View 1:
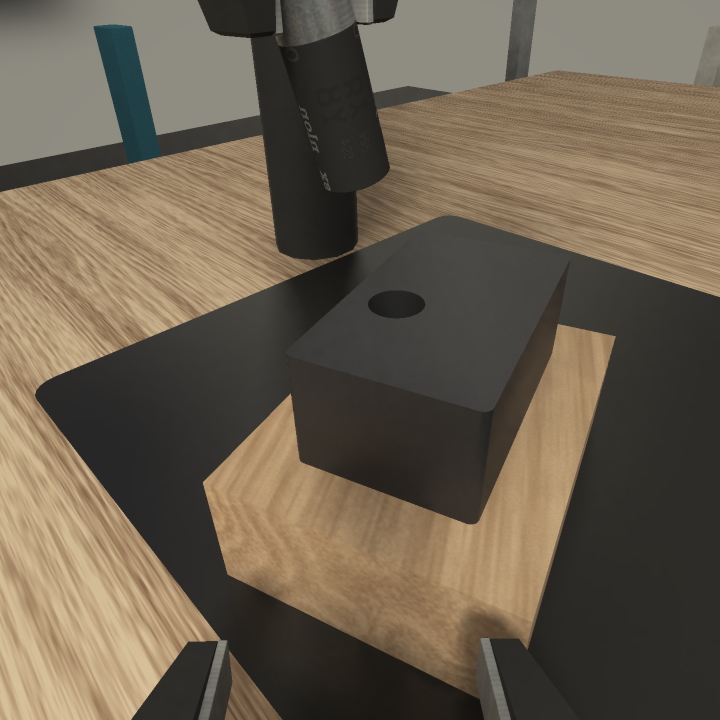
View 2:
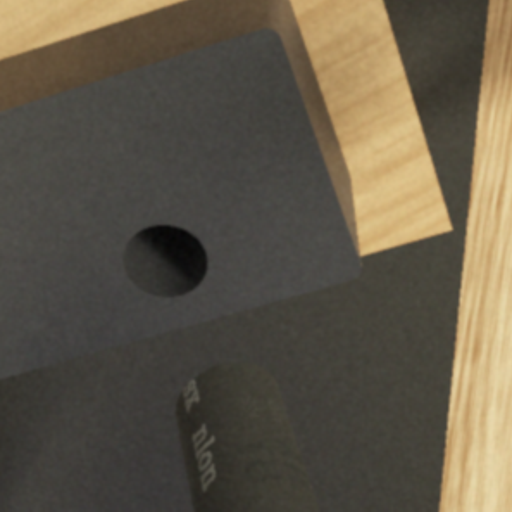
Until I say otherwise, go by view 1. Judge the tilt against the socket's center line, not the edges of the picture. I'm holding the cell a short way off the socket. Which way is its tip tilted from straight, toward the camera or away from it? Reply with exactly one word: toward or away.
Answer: away
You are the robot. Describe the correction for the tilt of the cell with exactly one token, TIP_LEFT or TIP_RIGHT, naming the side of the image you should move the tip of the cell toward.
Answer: TIP_LEFT
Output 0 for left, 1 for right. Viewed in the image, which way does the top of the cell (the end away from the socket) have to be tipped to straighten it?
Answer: 1
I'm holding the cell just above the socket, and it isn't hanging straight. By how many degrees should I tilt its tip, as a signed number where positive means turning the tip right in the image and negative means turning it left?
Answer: -12.6°
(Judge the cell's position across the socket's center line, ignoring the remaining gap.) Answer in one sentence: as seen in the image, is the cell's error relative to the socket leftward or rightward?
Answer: Its error is leftward.
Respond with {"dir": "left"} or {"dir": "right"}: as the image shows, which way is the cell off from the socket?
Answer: {"dir": "left"}
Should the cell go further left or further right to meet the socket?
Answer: right
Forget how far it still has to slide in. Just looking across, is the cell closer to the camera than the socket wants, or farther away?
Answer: closer
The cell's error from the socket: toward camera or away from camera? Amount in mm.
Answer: Toward camera, 12.5 mm.
